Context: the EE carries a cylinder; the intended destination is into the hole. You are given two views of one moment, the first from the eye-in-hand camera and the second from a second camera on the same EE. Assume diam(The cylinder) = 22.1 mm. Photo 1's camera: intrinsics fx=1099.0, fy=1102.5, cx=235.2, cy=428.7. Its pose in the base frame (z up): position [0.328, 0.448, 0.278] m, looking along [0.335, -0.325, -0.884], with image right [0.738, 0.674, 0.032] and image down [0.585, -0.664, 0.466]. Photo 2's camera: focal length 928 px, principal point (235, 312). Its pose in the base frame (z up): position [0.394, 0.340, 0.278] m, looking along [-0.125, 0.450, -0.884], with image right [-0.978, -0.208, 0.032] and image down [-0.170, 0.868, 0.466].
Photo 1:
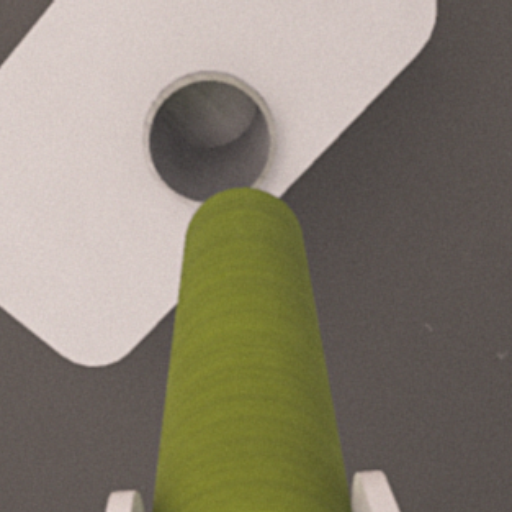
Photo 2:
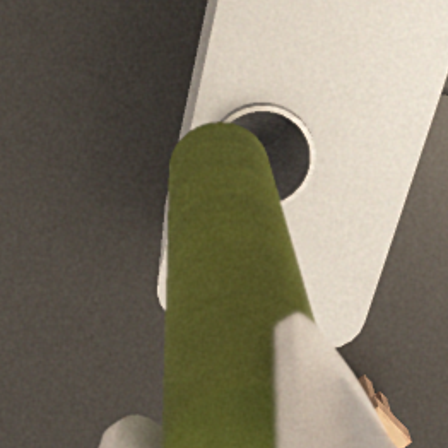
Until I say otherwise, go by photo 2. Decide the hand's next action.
Shift the cylinder 10.2 mm to the right and 8.6 mm further from the camera. Then guide it straight in.
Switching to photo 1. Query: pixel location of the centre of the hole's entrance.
(209, 143)
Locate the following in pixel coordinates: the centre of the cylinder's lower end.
(243, 246)
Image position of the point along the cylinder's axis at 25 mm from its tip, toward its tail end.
(245, 295)
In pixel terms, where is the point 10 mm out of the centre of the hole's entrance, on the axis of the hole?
(210, 155)
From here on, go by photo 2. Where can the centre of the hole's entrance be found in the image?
(261, 159)
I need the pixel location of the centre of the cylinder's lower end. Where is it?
(219, 170)
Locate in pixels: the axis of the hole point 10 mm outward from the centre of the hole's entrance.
(263, 172)
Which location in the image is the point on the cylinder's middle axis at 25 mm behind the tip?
(224, 210)
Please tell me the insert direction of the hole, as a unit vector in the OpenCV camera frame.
[-0.03, -0.47, 0.88]
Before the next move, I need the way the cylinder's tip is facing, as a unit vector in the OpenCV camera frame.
[-0.06, -0.45, 0.89]
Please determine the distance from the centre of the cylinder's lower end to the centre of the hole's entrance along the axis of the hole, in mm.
29.8
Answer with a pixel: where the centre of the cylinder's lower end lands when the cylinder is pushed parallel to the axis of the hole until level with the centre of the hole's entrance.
(217, 131)
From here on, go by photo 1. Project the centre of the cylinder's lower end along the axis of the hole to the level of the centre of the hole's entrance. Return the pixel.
(238, 200)
